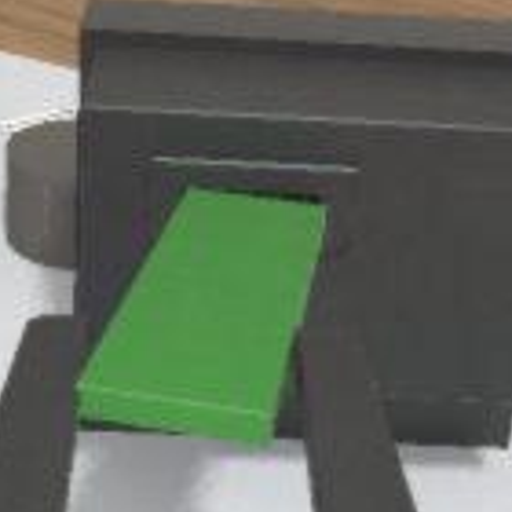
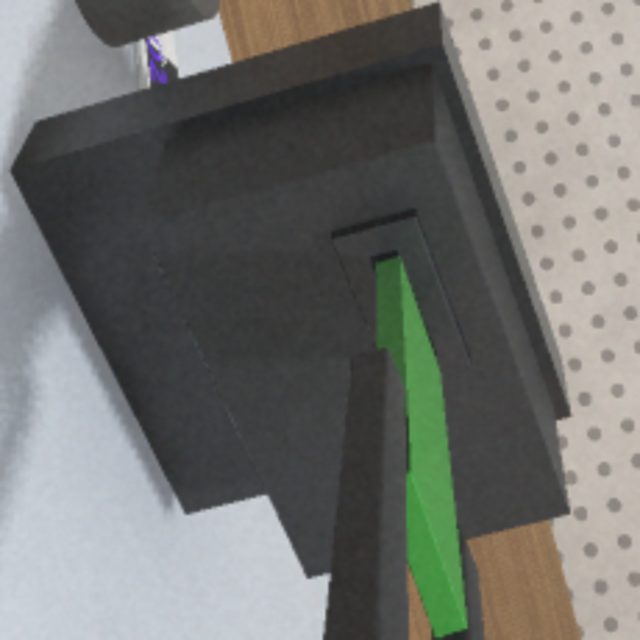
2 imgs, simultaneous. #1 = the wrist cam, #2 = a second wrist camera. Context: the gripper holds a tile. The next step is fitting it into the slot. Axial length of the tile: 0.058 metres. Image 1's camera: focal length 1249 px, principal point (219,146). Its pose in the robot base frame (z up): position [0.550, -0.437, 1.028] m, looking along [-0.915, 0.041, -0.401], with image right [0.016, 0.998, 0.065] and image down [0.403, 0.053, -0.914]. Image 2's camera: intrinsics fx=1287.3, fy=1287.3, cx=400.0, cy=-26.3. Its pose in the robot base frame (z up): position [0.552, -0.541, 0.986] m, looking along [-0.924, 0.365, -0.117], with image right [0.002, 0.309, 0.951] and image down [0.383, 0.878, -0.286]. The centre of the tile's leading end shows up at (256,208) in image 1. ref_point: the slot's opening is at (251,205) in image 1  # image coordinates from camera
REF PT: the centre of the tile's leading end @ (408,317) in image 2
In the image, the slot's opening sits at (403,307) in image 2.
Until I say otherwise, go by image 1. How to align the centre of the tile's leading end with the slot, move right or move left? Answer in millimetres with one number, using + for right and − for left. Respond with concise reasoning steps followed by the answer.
Leading end at (256,208), slot at (251,205)
Gap along the axis ≈ 2.2 mm
Pushed straight in, it lands at (255,202)
Its miss has a component of 4.2 px right
Scale that way ≈ 6.98 px/mm
Offset = 4.2 / 6.98 = 0.6 mm
=> -0.6

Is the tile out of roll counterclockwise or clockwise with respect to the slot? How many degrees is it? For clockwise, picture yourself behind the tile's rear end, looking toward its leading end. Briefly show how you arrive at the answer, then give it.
Across its leading end, its midline runs from (188,199) to (325,217)
Matched to the slot, that would run from (188,199) to (325,217)
So it's rolled about 0°
=> 0°

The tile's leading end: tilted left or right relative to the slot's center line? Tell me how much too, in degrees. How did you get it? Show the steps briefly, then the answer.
Leading end at (256,208)
50 mm back along its center line: (187,378)
If it were straight, that would be at (276,422)
The difference has a component of 85.0 px left
At about 9.56 px/mm, that's 85.0 / 9.56 = 8.9 mm
Its rear end leans asin(8.9 / 50) = 10° that way, so its leading end points right
=> Right, 10°

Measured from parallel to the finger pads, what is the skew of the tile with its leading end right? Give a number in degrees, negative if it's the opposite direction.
11

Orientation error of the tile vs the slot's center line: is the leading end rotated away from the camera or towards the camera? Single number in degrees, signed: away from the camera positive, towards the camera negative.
7

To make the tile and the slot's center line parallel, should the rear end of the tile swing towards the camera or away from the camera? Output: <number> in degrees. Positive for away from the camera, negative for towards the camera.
7
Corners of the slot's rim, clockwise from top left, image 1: (182,189), (322,196), (319,221), (181,214)
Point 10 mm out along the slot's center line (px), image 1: (254,238)
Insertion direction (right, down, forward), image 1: [-0.02, -0.40, 0.91]
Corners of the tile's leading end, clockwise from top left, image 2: (376,263), (399,255), (440,371), (417,378)
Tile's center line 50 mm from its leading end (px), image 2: (420,514)
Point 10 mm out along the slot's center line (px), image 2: (403,350)
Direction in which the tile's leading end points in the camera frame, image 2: [-0.02, -0.18, 0.98]
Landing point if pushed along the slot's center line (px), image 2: (408,308)

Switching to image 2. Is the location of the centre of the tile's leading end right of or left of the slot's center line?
Right

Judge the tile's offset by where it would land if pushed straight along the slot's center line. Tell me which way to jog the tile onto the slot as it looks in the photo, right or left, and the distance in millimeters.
Left, 0.7 millimeters

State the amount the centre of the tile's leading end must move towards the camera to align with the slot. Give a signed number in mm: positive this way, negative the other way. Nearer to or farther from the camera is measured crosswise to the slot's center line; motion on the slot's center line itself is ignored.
0.3
